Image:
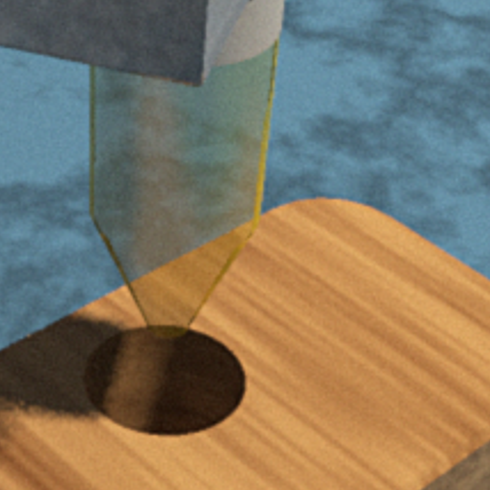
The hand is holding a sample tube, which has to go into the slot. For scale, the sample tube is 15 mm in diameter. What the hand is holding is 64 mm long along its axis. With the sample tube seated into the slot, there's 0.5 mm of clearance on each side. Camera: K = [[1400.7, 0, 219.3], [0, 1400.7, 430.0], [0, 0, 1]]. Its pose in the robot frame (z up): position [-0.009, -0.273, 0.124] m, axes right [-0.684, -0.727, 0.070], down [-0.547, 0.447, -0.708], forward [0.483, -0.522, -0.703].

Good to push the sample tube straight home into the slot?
Yes. It's lined up and straight, so slide it straight in.
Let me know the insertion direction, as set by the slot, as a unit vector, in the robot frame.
[0.00, 0.00, -1.00]
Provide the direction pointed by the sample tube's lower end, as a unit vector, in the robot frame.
[0.00, 0.00, -1.00]
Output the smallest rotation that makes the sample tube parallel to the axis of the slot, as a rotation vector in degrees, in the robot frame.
[0, 0, 0]
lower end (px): (168, 325)
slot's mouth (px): (165, 378)
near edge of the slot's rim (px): (161, 435)
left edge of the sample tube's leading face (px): (148, 323)
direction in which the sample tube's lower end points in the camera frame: [-0.07, 0.71, 0.70]
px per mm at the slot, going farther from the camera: 6.9
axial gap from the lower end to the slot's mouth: 7 mm
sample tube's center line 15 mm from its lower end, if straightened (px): (175, 193)
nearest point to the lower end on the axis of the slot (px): (168, 324)
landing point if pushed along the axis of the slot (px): (165, 378)
